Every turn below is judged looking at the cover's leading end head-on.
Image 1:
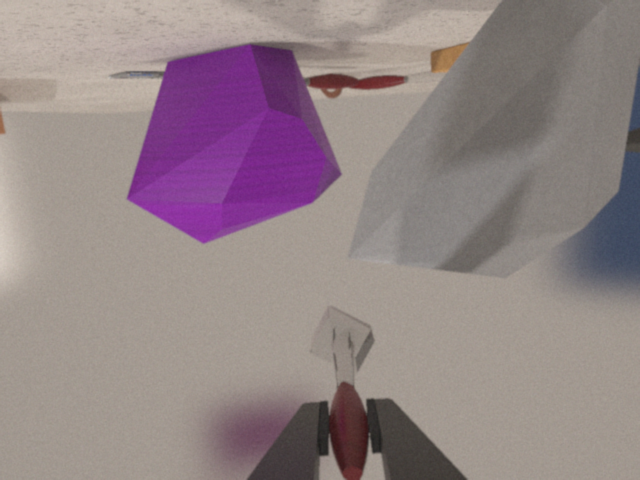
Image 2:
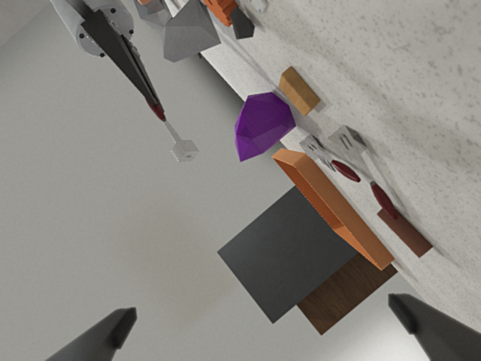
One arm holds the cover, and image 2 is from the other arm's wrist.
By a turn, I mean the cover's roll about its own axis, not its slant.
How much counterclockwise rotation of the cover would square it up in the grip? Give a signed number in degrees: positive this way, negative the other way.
-31
